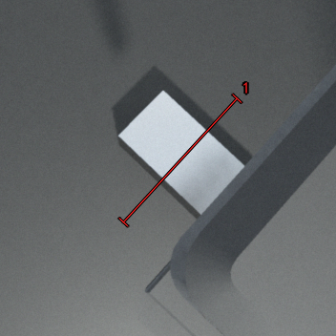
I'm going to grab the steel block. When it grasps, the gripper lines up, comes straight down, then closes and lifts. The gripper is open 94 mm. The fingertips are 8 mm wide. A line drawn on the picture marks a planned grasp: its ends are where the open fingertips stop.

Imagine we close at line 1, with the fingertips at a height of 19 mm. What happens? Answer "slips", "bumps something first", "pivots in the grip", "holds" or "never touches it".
holds
